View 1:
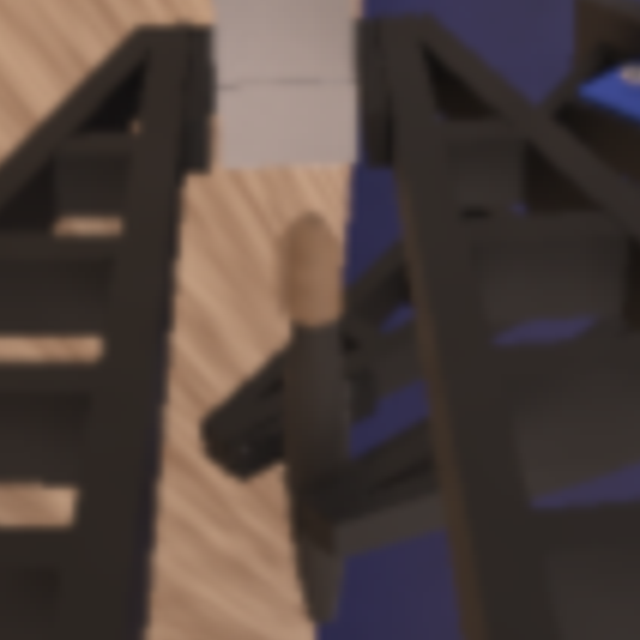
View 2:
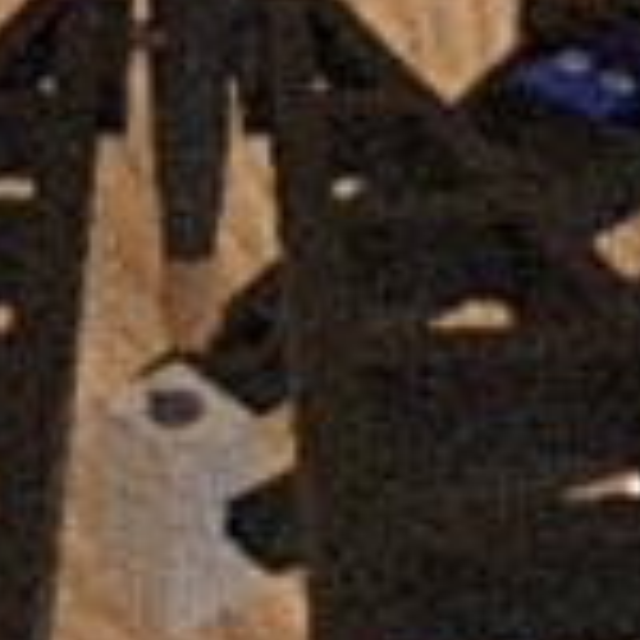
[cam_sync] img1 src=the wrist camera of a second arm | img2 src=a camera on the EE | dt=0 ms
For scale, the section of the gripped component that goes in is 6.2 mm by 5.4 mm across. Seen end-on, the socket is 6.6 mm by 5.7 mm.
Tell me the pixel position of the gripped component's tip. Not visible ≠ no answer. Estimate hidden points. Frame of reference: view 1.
(310, 219)

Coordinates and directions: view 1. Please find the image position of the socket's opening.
(288, 141)

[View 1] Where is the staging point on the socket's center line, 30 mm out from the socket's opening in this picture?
(296, 395)

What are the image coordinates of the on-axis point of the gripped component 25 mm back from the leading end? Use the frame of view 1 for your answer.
(316, 421)

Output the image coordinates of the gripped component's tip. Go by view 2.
(189, 344)

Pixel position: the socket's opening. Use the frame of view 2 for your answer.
(175, 408)

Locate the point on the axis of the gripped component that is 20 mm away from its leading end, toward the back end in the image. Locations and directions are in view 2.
(190, 153)

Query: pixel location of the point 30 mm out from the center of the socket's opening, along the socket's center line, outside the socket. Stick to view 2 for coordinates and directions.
(175, 130)

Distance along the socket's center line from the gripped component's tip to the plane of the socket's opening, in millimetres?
8.5 mm

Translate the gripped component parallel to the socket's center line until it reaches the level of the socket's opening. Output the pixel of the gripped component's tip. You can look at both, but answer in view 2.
(188, 417)

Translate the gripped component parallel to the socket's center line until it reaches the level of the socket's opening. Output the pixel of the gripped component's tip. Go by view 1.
(308, 141)

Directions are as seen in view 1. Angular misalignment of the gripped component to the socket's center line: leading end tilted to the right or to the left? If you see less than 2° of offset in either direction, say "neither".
neither

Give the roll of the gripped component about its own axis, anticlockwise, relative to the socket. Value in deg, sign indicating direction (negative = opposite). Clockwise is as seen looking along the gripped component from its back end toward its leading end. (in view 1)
-9
